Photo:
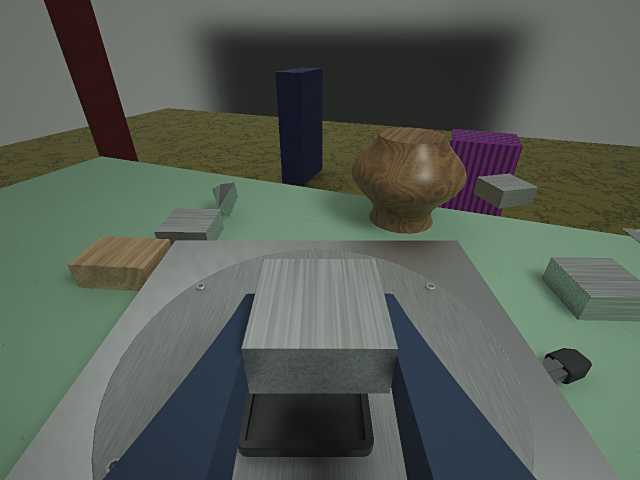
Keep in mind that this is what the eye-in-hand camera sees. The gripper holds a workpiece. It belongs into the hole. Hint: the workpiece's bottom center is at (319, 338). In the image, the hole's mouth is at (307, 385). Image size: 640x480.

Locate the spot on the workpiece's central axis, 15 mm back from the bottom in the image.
(319, 309)
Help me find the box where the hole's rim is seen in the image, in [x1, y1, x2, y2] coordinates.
[244, 343, 366, 440]
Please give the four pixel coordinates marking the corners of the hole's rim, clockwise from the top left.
(262, 343), (354, 343), (366, 440), (244, 440)
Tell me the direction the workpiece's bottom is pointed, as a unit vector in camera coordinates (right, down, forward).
[0.00, 0.85, 0.52]
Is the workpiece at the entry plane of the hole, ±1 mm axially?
no
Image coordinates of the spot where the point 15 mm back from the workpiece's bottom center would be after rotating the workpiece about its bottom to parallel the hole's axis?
(319, 309)
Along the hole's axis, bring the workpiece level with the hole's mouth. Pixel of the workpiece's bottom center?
(319, 394)
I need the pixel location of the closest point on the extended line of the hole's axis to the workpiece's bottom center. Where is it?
(305, 330)
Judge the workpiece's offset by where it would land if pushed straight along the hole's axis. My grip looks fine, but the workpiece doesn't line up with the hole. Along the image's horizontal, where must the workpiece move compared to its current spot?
To the left of it.
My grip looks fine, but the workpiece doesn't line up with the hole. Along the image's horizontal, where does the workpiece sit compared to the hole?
To the right of it.
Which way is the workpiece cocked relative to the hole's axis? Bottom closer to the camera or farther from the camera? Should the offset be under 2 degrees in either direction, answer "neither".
neither
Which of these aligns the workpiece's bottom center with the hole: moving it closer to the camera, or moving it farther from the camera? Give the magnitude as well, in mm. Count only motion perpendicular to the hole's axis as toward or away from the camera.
4 mm farther
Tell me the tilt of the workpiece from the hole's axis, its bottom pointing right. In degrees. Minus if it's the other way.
0
